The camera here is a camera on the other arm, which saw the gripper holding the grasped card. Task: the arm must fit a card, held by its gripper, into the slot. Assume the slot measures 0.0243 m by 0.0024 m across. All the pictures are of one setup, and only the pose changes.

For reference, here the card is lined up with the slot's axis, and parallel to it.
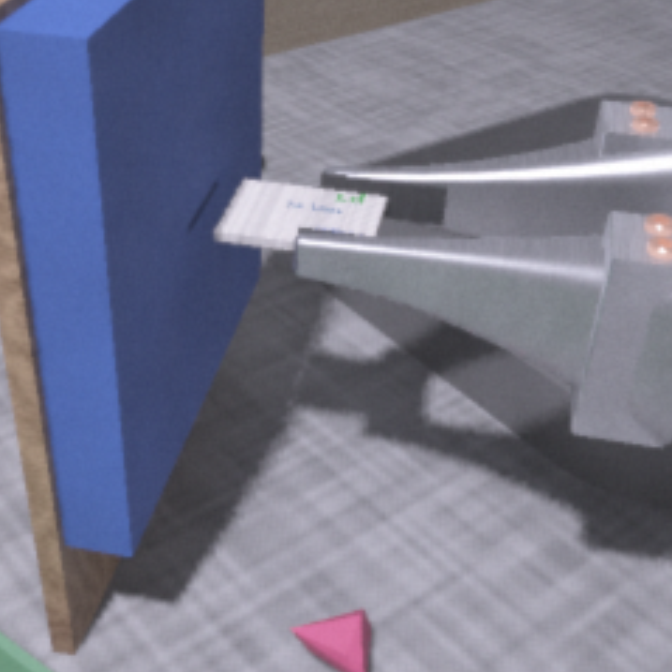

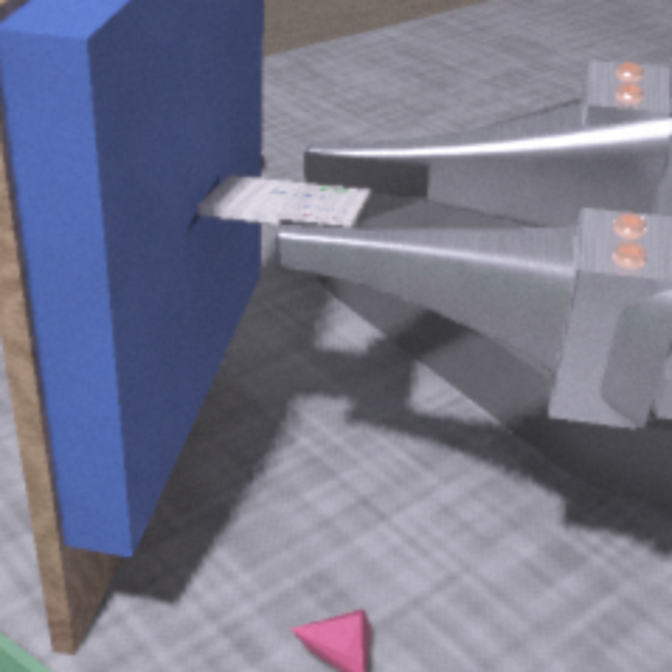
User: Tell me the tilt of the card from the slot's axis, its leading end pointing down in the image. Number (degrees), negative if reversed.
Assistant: 1.2
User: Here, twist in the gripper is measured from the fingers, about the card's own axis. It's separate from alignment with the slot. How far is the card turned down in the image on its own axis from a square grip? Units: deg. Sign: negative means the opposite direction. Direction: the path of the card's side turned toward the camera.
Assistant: -22.2
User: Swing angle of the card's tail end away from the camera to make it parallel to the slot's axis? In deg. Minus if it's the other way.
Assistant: 1.4
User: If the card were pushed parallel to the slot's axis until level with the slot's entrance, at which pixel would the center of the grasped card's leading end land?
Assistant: (208, 193)

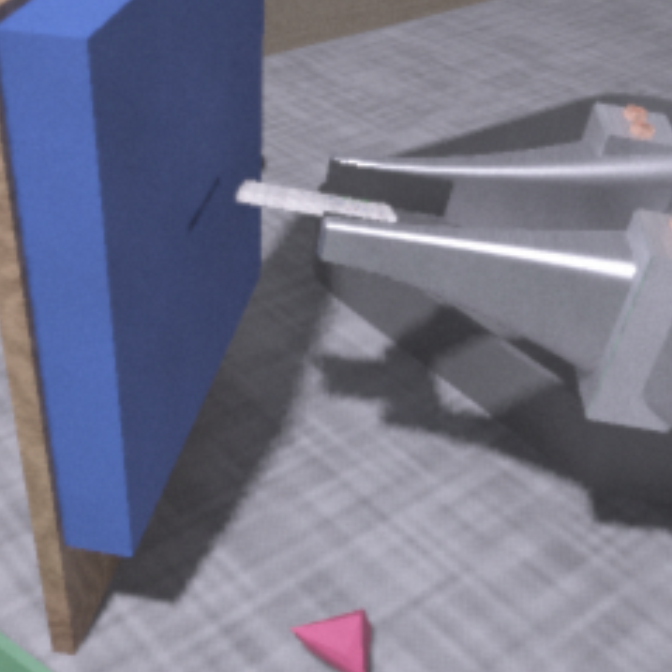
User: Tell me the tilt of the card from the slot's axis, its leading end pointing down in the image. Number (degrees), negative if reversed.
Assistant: -2.4
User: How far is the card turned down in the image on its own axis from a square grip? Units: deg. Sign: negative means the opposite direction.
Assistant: -22.8
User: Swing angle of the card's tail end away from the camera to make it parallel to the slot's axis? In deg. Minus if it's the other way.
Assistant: -9.9
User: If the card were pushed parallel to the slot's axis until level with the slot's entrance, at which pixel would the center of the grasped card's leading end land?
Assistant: (203, 185)
